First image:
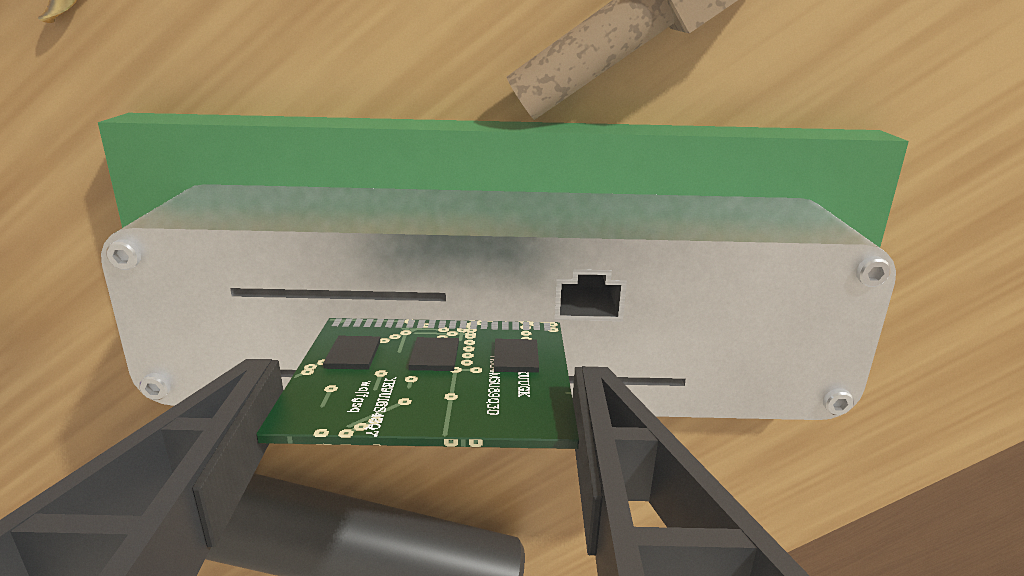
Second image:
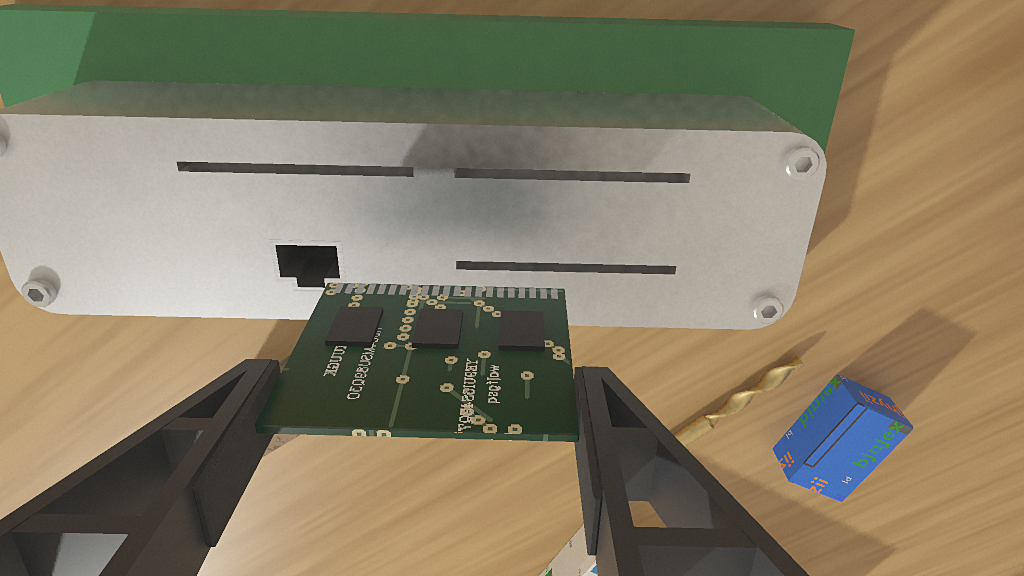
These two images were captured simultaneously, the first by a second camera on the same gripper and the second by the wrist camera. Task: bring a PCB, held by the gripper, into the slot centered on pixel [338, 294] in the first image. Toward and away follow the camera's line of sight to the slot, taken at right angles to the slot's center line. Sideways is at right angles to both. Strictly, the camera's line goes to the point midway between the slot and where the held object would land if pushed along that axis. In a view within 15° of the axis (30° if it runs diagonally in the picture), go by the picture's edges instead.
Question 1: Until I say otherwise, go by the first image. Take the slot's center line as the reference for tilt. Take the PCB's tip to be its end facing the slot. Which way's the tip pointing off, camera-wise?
Away from the camera.

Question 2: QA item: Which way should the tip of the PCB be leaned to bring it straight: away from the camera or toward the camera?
The tip should be leaned 3° toward the camera.

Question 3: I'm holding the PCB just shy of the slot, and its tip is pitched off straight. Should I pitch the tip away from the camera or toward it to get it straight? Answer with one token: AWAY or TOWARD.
TOWARD

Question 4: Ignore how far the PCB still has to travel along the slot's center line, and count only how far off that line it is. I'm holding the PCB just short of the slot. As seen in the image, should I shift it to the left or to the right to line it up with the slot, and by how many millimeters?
To the left, 22 mm
